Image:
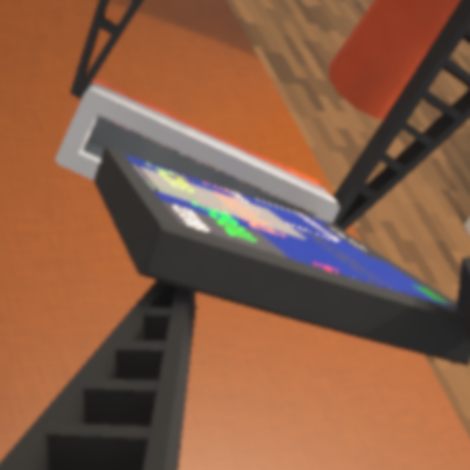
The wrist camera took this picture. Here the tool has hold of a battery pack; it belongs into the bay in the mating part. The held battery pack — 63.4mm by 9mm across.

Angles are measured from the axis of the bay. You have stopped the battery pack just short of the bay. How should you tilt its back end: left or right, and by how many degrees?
Left, 8°
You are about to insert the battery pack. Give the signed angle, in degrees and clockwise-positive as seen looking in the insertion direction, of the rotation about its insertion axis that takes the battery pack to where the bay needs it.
+5°
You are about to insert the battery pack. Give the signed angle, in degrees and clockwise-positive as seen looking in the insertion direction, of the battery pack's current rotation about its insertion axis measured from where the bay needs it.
-5°
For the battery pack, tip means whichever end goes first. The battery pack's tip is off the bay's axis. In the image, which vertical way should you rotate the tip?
Up
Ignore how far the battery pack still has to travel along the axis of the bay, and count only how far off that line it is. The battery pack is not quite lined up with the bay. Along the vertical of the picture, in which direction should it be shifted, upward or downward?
Upward
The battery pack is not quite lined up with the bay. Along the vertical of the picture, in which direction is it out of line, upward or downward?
Downward
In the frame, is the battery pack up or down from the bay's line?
It's down from the line in the frame.
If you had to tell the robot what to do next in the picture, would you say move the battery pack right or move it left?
I'd say move it left.
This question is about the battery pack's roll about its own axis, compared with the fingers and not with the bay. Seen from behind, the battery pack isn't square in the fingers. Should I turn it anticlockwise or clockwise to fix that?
anticlockwise
